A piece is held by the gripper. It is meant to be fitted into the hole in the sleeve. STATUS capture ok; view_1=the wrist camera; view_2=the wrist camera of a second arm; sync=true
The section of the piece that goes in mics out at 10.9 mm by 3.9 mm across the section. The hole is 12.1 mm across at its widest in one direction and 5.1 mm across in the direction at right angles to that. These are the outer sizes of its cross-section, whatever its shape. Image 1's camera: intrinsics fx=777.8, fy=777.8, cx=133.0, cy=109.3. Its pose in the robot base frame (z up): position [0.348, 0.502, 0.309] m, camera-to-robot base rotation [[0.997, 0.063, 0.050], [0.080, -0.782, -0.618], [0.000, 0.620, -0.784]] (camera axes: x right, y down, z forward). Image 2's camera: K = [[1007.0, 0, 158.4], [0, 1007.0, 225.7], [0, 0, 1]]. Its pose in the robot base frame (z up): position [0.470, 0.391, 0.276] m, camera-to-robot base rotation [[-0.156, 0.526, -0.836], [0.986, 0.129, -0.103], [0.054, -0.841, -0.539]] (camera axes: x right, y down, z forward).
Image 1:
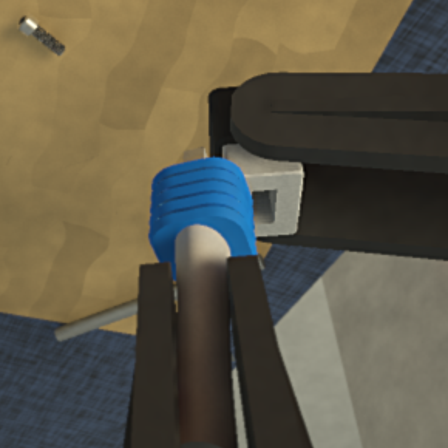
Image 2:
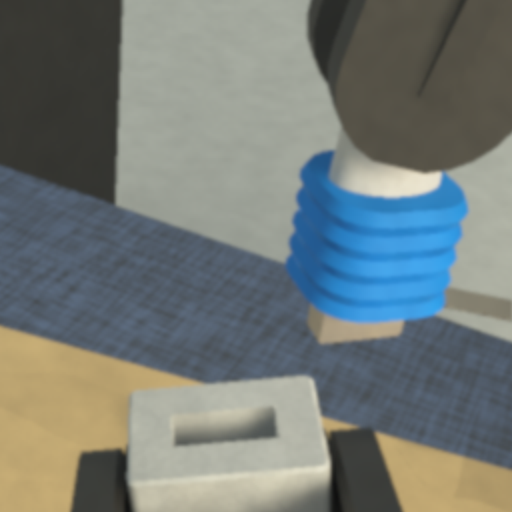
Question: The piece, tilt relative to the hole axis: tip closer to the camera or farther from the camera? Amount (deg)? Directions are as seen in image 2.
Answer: Closer, 5 deg

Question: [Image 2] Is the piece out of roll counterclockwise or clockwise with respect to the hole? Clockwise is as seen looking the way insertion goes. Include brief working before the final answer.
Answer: Across its tip, its midline runs from (314, 334) to (391, 327)
Matched to the hole, that would run from (311, 328) to (394, 333)
So it's rolled about 15° counterclockwise
So: Counterclockwise

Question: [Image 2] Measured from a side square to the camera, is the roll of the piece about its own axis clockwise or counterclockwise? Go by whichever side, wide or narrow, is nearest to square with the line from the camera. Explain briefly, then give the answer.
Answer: Across its tip, its midline runs from (314, 334) to (391, 327)
Square to the camera, that would run from (311, 321) to (395, 340)
So it's rolled about 31° counterclockwise
So: Counterclockwise

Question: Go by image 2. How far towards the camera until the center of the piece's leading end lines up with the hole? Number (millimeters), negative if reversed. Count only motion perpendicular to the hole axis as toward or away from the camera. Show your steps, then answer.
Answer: Image 2: tip at (353, 330), hole at (224, 426)
Image 1: tip at (201, 168), hole at (263, 207)
Let g be the gap along the axis, d the offset away from image 2's camera, and s the offset to the right in image 2
s ≈ 15.7 mm
In image 2 it looks 10.1 mm out along the axis: 0.71 g + 0.7 d - 0.07 s = 10.1
In image 1 it looks -10.1 mm across the axis (right is positive): -0.97 d + 0.22 s = -10.1
Solving: g = 2.0 mm, d = 14.0 mm
So: 14.0

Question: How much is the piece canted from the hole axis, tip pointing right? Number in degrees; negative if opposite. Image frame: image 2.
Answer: -10

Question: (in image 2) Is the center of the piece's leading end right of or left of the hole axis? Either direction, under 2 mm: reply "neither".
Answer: Right

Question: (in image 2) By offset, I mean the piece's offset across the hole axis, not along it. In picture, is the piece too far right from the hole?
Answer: Yes

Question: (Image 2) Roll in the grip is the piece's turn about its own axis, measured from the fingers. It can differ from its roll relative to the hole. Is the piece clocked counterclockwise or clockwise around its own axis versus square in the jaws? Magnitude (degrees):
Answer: Counterclockwise, 13 deg
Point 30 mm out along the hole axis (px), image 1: (287, 344)
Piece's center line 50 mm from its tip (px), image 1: (204, 408)
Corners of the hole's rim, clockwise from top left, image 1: (251, 191), (277, 189), (274, 223), (250, 225)
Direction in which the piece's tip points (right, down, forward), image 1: [0.06, -0.61, 0.79]
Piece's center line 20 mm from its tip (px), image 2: (383, 186)
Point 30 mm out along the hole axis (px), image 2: (202, 206)
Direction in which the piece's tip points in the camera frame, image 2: [-0.07, 0.87, 0.49]
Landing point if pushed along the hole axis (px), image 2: (353, 341)
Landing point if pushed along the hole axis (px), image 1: (201, 161)
